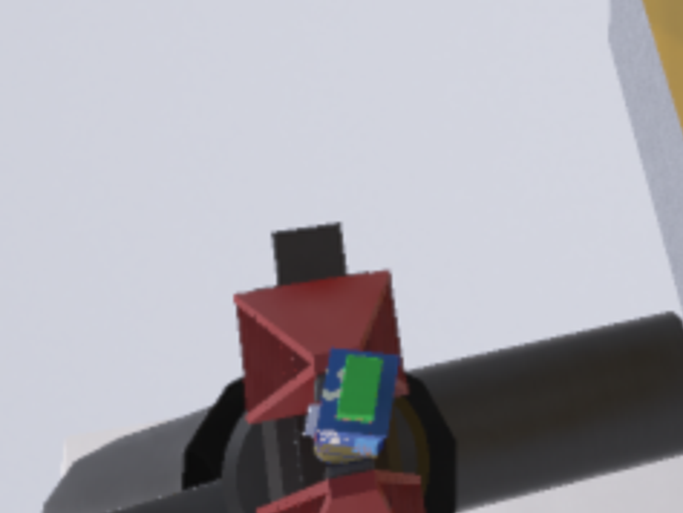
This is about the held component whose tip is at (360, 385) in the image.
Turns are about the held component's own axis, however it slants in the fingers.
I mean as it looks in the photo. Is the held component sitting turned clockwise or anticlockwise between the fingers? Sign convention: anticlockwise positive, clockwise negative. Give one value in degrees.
-17.2
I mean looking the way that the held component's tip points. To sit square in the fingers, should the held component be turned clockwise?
Yes
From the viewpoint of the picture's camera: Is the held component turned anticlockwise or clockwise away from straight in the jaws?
Clockwise
